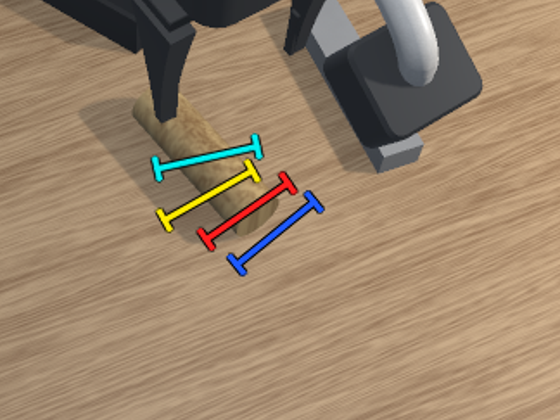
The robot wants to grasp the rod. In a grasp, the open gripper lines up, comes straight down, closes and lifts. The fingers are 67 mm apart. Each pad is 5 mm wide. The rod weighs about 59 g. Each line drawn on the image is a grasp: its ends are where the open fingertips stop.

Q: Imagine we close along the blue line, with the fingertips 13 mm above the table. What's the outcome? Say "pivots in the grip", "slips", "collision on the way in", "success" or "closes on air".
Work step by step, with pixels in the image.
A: Open fingertips: (236, 264) and (313, 202)
Way in: clear.
Between the pads: nothing. They close 10 mm to the side of it.
Answer: closes on air
